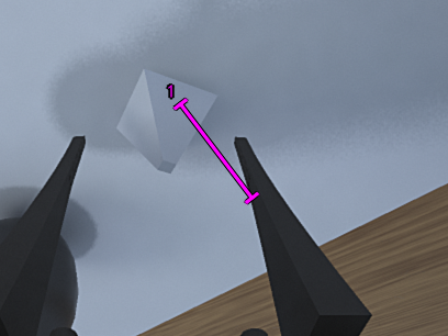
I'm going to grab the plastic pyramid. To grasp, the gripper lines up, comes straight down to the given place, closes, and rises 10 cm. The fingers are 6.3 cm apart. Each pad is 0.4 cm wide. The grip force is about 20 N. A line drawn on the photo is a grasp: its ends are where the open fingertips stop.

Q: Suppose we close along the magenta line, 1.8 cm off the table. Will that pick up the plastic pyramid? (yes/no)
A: no
